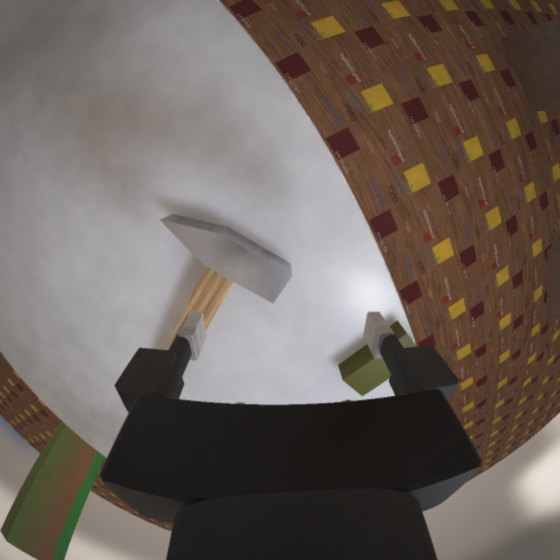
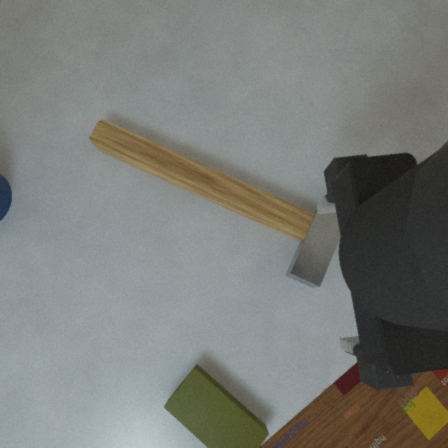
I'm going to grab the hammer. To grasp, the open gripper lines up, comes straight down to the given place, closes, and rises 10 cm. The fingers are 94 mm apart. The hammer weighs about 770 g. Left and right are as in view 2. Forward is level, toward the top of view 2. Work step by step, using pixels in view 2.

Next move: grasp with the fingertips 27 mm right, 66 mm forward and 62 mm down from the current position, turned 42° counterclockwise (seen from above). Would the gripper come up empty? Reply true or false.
Open fingertips: (306, 176) and (384, 239)
Their height above the table: 41 mm
Way in: clear.
Between the pads: nothing. They close 11 mm short of it.
Answer: true
